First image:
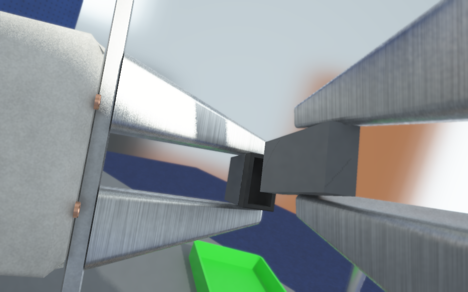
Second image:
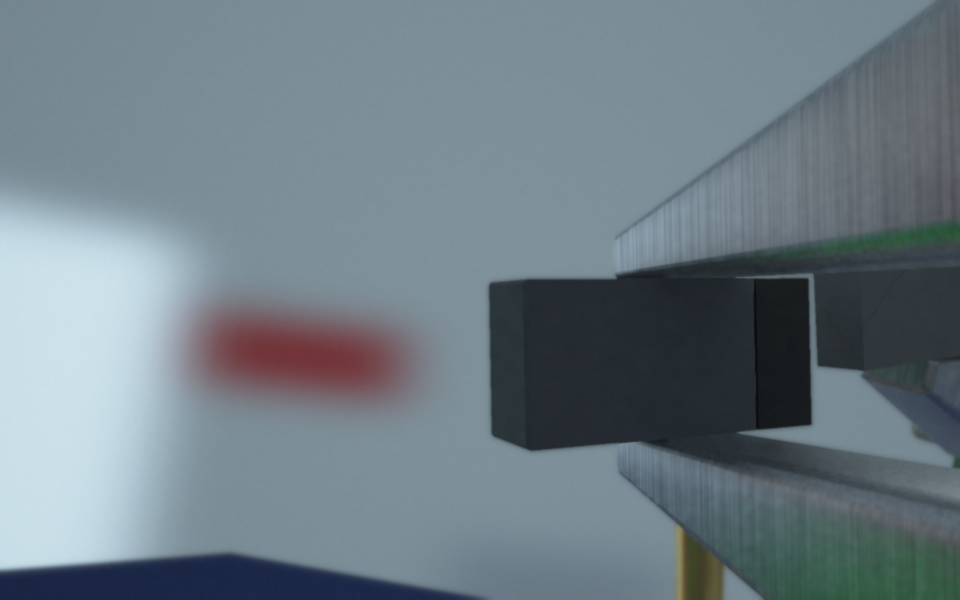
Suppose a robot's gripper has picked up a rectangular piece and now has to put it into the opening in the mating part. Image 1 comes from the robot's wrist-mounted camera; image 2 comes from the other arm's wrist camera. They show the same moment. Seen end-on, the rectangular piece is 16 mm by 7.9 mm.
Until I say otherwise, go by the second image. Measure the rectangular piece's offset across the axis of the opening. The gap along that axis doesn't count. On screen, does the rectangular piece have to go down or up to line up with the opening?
Down
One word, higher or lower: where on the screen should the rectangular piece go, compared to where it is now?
lower
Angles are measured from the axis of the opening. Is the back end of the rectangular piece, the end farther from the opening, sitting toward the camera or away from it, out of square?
Away from it
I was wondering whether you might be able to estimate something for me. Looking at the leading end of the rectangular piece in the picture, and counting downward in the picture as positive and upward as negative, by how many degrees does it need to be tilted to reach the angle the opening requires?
-4°
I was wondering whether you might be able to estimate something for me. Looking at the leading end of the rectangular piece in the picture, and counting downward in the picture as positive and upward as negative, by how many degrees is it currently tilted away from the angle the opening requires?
+4°
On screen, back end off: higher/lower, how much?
Higher, 4°
